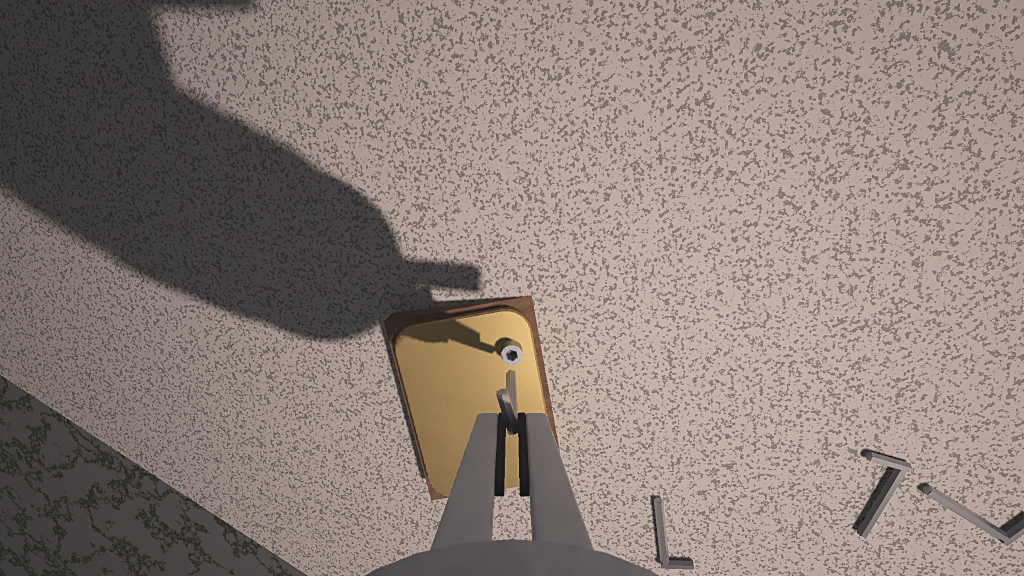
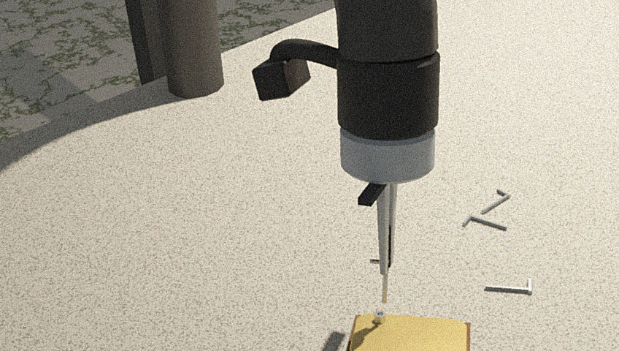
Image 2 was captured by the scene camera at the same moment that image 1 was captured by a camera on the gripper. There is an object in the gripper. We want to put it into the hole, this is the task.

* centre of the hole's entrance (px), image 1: (511, 355)
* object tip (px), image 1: (511, 373)
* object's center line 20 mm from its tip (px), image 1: (511, 401)
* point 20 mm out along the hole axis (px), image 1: (511, 377)
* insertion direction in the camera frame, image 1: [0.00, -0.24, 0.97]
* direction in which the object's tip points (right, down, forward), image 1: [-0.01, -0.28, 0.96]
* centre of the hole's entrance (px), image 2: (380, 313)
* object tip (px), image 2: (384, 302)
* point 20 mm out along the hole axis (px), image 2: (380, 290)
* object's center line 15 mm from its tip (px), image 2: (385, 285)
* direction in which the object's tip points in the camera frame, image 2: [-0.01, 0.92, 0.40]
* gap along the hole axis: 10.2 mm
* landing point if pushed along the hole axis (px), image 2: (384, 314)
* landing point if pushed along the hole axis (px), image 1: (511, 363)
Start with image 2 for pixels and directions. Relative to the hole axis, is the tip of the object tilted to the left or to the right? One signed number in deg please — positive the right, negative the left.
-2
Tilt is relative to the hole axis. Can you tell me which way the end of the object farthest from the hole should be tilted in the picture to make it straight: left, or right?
Left
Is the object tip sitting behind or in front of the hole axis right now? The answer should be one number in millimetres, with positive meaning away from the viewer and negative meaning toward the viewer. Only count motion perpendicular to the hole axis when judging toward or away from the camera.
-1.1
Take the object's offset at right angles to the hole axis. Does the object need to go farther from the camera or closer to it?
Farther from the camera, by 1.1 mm.
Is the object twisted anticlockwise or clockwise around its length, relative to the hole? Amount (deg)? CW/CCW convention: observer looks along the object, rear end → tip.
4° anticlockwise
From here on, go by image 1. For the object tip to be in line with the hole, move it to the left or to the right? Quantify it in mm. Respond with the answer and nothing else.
0.2 mm right
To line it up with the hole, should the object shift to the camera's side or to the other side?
the camera's side
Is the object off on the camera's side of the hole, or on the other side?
the other side
